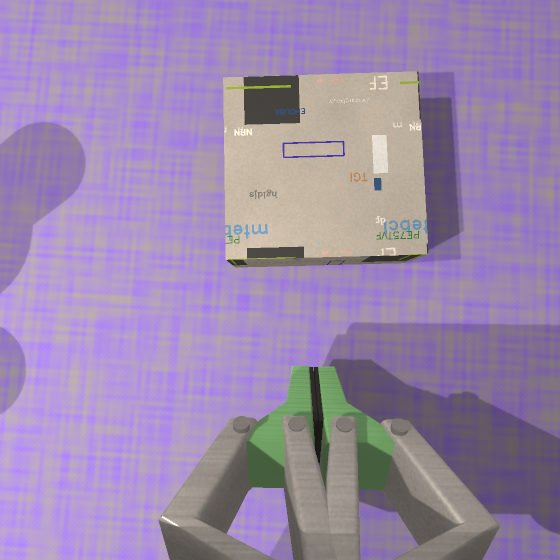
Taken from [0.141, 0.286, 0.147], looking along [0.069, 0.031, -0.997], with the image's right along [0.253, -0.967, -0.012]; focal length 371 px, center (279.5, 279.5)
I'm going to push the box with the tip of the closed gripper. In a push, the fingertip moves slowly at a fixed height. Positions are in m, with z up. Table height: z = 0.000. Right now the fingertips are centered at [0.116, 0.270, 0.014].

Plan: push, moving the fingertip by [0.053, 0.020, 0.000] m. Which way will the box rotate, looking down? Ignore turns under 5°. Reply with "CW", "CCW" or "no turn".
CW
